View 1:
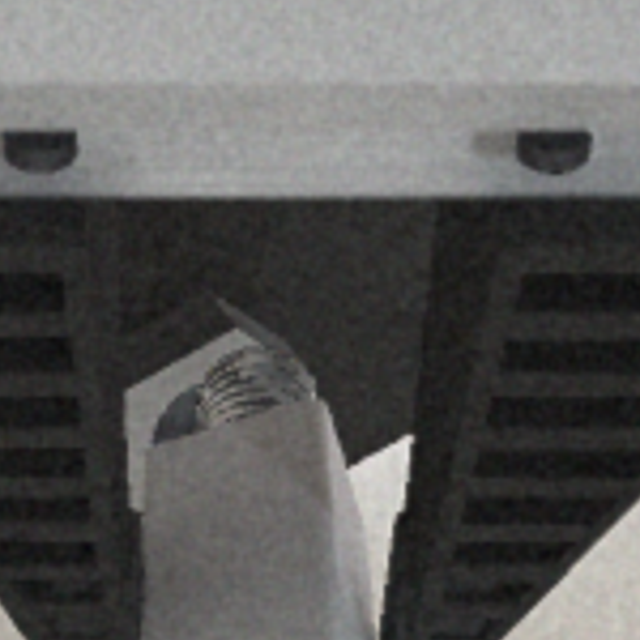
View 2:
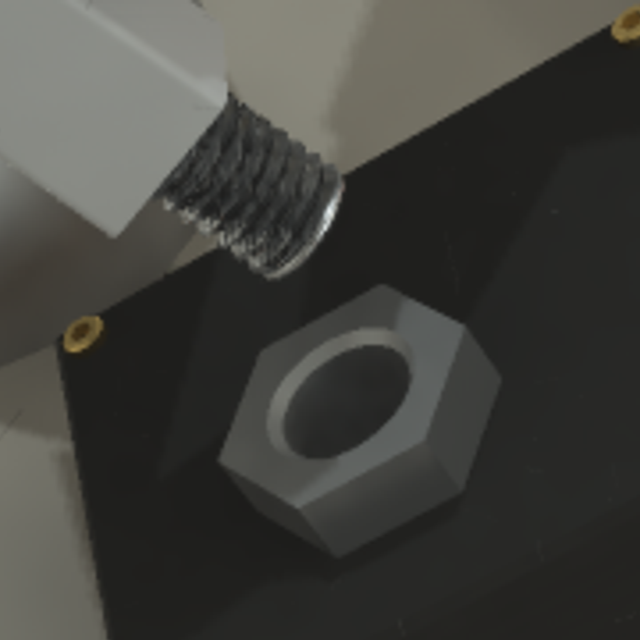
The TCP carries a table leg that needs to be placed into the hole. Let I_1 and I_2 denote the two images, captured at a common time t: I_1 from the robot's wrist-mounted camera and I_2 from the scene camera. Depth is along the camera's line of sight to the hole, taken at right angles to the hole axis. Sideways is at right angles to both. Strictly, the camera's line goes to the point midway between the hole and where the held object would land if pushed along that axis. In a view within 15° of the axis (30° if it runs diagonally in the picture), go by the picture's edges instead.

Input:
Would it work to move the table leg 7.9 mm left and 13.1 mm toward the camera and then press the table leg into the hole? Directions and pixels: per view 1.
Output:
Not yet. That move goes the wrong way. Swing the table leg's back end 19 degrees right and 15 degrees away from the camera, pivoting on its tip. Move the table leg 7.9 mm left and 13.1 mm away from the camera. Then push it straight in.
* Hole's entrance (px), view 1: (211, 438)
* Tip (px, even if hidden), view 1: (255, 400)
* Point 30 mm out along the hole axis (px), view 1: (299, 571)
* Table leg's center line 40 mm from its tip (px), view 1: (262, 606)
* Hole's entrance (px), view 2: (340, 394)
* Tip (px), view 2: (306, 227)
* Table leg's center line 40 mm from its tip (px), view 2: (36, 37)
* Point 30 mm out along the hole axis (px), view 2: (215, 227)
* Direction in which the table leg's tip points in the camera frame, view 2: [0.78, 0.45, 0.43]
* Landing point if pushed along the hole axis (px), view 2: (358, 299)
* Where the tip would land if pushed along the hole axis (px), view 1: (215, 343)
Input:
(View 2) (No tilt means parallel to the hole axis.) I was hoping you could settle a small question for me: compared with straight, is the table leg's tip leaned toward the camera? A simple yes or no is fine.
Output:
Yes
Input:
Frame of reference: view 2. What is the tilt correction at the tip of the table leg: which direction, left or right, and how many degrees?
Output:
Left, 18°
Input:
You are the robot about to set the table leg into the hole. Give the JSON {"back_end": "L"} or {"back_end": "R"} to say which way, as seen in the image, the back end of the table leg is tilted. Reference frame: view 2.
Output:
{"back_end": "L"}
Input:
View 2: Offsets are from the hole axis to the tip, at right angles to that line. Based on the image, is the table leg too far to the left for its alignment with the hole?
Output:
No
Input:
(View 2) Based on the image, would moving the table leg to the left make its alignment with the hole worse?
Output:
No
